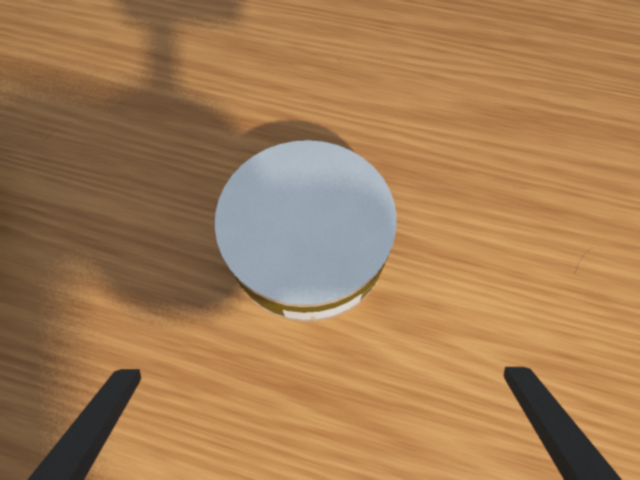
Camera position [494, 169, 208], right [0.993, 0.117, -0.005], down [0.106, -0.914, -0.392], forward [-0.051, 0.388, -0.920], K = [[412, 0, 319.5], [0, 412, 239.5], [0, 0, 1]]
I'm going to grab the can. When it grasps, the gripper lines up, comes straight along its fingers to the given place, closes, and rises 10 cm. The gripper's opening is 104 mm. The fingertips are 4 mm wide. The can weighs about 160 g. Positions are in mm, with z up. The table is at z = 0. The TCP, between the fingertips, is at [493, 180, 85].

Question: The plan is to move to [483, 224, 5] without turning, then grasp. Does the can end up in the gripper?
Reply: No.
